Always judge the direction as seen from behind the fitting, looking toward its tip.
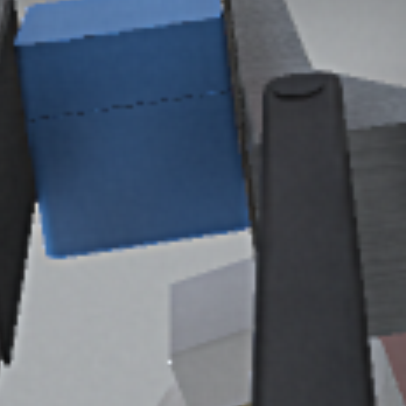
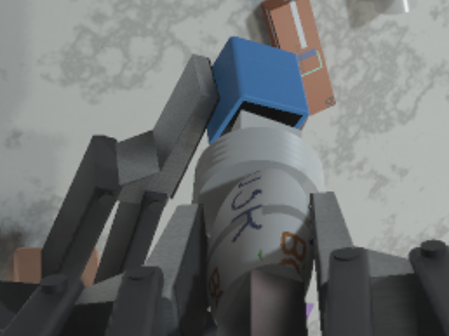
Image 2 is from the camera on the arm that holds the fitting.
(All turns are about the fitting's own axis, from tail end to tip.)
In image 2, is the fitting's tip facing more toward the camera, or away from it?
away

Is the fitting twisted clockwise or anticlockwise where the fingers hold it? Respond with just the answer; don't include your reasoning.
clockwise

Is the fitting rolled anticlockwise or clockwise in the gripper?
clockwise
